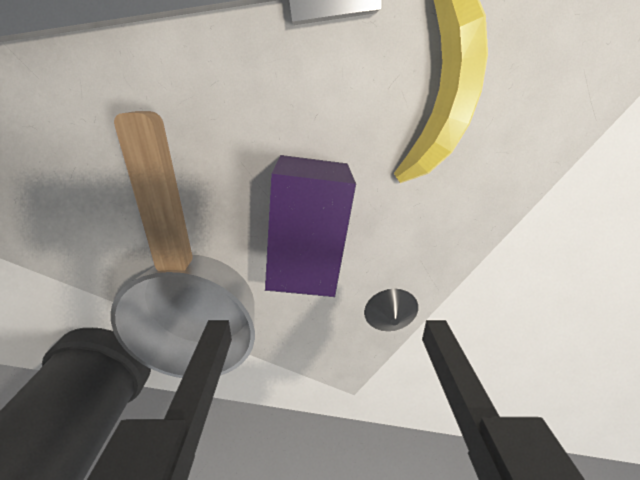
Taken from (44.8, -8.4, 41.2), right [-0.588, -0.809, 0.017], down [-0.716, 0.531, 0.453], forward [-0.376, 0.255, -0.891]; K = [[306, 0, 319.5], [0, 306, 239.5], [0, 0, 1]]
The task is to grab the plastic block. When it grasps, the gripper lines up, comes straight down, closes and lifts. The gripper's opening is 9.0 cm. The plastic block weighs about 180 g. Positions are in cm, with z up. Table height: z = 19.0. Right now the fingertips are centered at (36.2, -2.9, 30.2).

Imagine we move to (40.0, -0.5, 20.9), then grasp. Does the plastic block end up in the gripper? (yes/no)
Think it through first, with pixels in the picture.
Open fingertips: (202, 217) and (328, 218)
Their height above the table: 1.9 cm
Way in: a finger hits the plastic block at (333, 232).
Answer: no
